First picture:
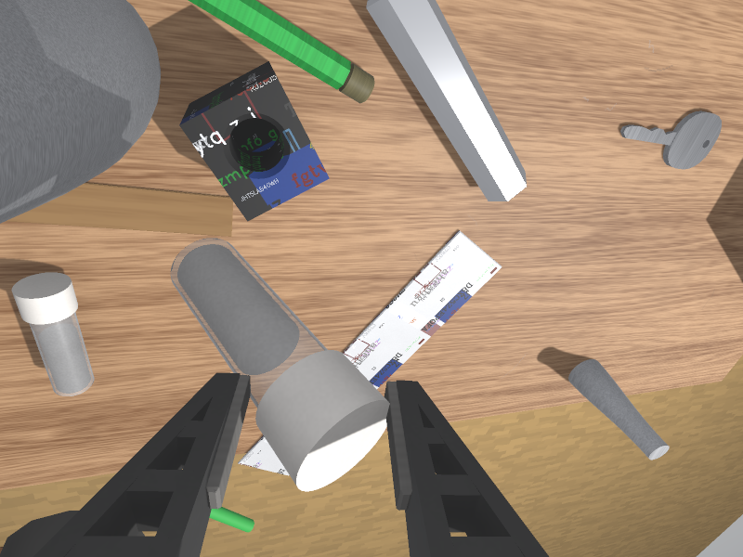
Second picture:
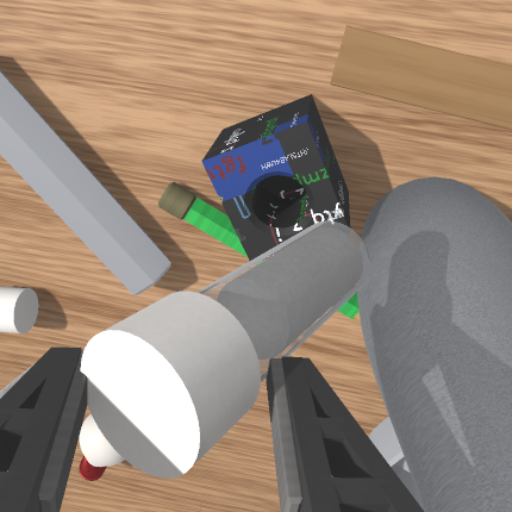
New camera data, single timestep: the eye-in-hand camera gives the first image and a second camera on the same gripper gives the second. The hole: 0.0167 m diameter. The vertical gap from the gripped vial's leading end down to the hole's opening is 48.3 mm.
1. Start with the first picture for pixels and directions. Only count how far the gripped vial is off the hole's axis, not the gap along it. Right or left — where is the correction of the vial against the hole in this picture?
Right
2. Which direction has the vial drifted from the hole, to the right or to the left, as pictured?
It has drifted to the left.
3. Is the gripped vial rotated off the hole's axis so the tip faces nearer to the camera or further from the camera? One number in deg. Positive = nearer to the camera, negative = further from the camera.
3
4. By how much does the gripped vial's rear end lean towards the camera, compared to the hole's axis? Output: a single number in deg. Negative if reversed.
-3
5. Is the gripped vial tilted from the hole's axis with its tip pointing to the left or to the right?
Left
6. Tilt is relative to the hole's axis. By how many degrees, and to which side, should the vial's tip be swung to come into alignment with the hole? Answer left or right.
26 degrees, right
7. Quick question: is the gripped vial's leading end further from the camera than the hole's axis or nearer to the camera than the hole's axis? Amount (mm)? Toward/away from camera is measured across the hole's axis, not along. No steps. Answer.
Further, 14.2 mm
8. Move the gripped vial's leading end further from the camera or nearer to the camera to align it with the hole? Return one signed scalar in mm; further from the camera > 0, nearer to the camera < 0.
-14.2
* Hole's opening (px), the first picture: (257, 147)
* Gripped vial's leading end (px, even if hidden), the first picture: (204, 265)
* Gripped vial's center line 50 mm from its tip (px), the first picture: (333, 428)
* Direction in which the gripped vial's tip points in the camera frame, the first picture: [-0.63, -0.53, 0.56]
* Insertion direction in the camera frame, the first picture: [-0.26, -0.54, 0.80]
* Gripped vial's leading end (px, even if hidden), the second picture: (334, 257)
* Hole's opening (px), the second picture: (278, 204)
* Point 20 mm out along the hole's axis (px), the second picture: (271, 237)
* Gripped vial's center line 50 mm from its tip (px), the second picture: (157, 389)
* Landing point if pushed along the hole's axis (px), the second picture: (335, 169)
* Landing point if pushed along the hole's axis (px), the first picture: (214, 187)
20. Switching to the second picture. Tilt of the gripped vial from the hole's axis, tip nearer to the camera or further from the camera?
Further
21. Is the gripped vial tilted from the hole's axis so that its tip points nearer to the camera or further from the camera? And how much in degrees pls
Further, 6 degrees
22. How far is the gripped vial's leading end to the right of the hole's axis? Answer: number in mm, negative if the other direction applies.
14.2
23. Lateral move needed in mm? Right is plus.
-14.2 mm
